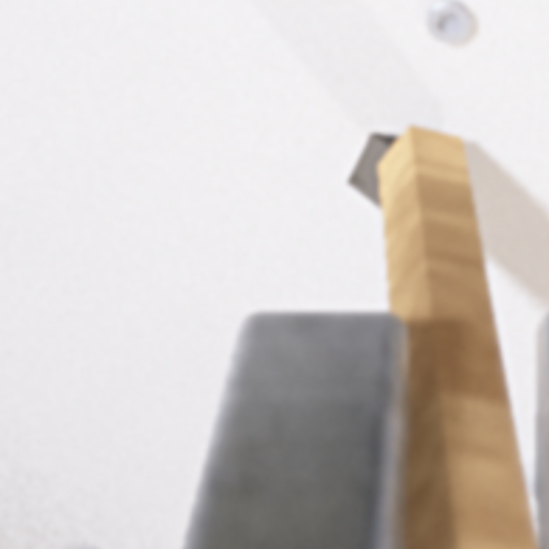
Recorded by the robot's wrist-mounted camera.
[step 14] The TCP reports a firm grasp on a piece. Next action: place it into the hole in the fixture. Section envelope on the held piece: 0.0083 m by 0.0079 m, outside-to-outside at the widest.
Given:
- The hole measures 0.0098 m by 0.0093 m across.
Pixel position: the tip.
[424, 160]
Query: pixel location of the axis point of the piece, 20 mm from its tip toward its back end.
[440, 279]
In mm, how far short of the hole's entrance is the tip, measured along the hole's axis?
2.0 mm
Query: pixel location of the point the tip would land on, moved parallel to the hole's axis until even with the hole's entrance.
[424, 150]
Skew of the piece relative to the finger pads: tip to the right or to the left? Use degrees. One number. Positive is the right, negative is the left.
-5
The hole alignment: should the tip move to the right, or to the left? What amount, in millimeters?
2.6 mm left
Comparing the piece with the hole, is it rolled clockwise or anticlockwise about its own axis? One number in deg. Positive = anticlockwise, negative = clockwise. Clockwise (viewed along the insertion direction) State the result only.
-11
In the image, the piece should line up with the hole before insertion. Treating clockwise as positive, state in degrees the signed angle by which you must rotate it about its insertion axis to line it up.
-11°
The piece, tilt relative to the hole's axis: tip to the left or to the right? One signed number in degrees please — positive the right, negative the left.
-3
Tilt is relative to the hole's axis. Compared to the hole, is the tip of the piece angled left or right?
Left.
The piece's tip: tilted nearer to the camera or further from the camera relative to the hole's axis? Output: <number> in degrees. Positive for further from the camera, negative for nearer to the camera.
0
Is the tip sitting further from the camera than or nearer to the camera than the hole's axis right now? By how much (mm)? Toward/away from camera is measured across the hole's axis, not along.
2.4 mm nearer
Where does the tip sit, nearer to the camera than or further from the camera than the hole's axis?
nearer
